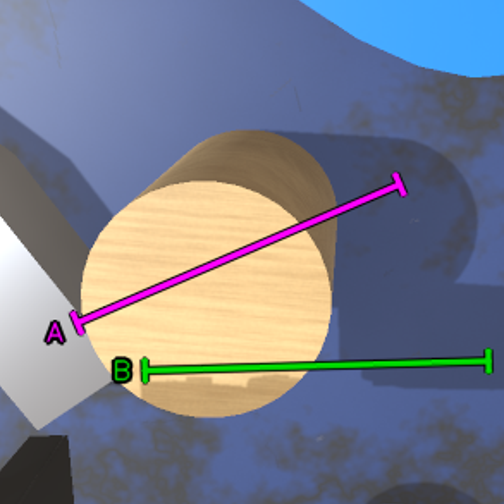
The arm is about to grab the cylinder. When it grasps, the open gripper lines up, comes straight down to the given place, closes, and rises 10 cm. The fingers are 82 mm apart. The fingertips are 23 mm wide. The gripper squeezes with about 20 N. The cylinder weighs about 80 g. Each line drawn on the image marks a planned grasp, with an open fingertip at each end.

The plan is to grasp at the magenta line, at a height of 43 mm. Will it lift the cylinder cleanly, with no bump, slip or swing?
Yes.
